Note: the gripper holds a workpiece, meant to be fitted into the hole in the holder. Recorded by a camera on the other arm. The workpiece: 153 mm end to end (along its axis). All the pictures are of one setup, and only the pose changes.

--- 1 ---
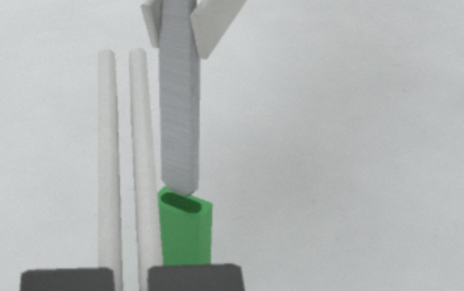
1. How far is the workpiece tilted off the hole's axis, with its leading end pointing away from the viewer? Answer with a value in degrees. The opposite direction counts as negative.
0
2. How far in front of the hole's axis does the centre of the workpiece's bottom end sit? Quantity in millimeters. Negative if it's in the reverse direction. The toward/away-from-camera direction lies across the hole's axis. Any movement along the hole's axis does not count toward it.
0.1
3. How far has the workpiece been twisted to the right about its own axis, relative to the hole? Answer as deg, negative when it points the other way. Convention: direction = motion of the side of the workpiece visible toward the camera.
0

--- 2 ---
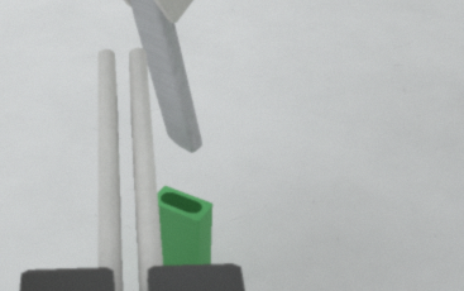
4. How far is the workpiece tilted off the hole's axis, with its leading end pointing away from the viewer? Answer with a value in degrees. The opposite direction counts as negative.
13
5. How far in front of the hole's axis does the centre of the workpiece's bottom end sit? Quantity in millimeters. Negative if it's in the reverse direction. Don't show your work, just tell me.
1.1
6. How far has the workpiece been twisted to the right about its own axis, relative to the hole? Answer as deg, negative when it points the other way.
-15

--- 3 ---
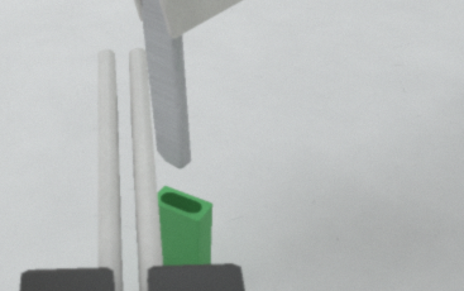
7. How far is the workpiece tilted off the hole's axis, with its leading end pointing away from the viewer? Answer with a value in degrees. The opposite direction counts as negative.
5
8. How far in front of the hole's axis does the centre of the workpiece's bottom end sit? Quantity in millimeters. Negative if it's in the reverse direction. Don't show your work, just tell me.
-2.9
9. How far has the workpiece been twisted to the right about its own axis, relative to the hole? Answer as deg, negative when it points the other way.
-12

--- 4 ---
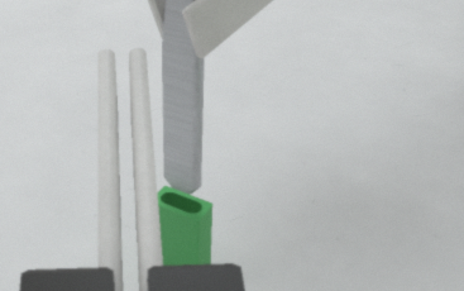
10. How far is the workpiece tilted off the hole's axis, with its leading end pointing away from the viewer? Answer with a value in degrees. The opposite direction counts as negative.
0
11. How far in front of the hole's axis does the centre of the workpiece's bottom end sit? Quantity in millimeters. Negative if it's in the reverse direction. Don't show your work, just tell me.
0.6
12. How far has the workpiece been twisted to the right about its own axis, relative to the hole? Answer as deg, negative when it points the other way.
0

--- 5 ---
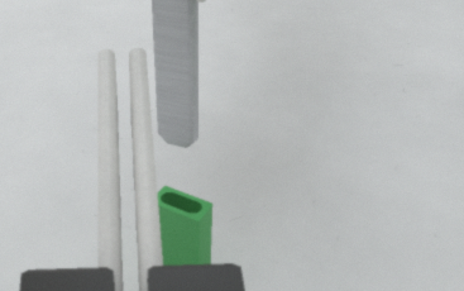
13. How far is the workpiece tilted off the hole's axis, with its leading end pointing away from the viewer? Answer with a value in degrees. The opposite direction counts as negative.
4
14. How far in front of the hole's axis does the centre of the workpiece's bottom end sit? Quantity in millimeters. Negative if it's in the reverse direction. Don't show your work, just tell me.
-1.3
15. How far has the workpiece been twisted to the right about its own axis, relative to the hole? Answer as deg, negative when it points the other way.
8

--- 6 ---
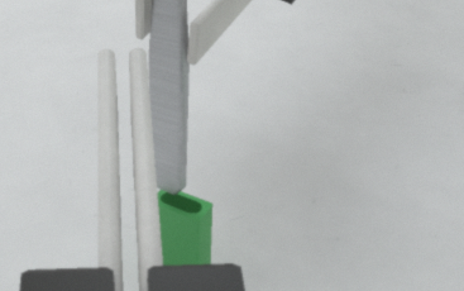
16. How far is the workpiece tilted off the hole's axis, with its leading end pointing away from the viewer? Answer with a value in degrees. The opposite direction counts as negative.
-1
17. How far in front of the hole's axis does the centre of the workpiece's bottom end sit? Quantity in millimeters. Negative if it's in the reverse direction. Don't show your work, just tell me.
-2.9
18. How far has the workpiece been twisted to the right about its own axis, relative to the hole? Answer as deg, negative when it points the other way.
0

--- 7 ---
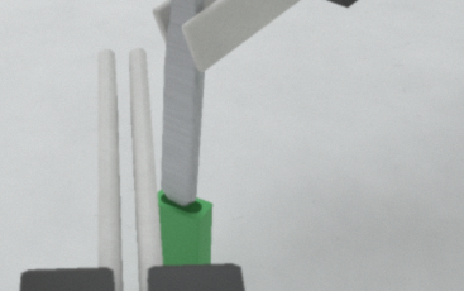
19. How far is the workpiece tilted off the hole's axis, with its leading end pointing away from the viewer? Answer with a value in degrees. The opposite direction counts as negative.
-1
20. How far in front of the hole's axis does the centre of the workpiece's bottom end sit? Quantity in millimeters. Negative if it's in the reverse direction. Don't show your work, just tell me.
1.6
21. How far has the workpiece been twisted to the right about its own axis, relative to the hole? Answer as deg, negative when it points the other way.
-5

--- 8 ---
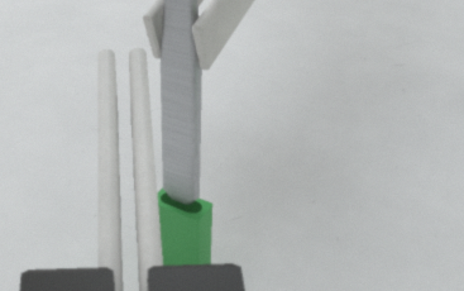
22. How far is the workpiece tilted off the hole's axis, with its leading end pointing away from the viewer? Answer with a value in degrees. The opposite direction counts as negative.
0
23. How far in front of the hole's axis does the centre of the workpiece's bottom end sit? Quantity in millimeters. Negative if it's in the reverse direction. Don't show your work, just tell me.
0.0
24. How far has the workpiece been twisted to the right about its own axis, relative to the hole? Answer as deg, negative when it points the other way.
0
